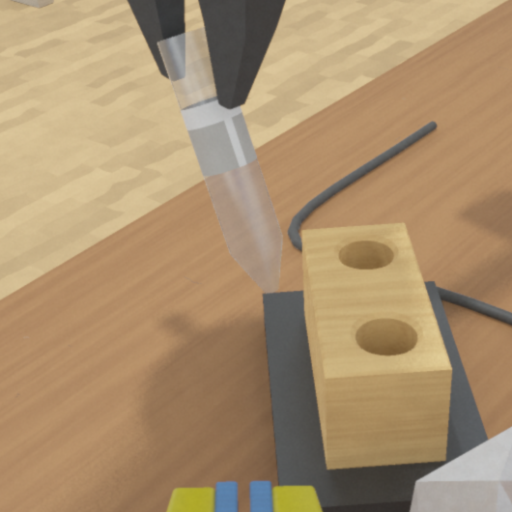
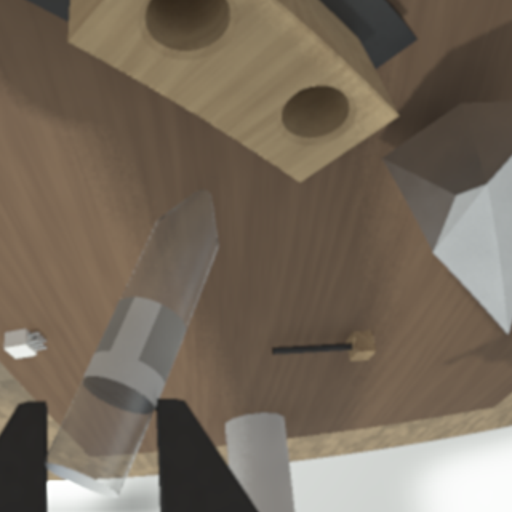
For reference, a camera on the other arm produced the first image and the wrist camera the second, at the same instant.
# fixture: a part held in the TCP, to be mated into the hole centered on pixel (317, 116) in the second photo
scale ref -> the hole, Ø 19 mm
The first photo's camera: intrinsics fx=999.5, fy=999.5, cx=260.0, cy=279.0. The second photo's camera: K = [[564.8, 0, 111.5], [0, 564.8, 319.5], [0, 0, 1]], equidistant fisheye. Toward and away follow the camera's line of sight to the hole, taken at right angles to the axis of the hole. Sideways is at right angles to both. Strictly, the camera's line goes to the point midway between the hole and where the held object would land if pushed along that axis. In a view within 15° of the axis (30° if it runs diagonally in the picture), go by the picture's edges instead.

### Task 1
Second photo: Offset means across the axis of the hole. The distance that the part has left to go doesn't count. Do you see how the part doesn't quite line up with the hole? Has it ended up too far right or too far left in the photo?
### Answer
It's ended up too far left.

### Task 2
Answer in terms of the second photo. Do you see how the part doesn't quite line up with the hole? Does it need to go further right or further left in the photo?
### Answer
It needs to go further right.

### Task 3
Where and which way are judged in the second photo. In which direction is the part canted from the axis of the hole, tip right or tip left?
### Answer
Right

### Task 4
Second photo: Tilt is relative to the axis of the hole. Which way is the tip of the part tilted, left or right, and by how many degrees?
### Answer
Right, 22 degrees

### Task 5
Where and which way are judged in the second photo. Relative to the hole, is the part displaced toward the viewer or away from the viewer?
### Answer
Away from the viewer

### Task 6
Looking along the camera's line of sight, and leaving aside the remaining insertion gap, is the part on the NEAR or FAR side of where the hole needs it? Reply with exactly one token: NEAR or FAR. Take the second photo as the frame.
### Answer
FAR
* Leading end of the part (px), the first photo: [271, 290]
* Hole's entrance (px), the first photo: [386, 332]
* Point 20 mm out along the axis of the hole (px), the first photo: [387, 278]
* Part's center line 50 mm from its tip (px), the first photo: [219, 135]
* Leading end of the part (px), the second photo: [204, 194]
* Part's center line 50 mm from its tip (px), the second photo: [135, 354]
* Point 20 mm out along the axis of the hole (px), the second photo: [337, 172]
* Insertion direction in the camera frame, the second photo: [-0.03, -0.88, 0.47]
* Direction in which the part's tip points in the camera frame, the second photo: [0.38, -0.82, 0.42]
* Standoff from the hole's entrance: 10.5 mm
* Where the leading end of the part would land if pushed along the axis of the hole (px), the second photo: [199, 166]
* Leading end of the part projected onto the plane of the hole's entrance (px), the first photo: [273, 318]

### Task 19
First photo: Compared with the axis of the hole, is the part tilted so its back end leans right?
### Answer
No

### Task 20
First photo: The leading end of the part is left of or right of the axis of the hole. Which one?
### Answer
Left

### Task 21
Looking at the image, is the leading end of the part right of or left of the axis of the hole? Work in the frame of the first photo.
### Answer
Left
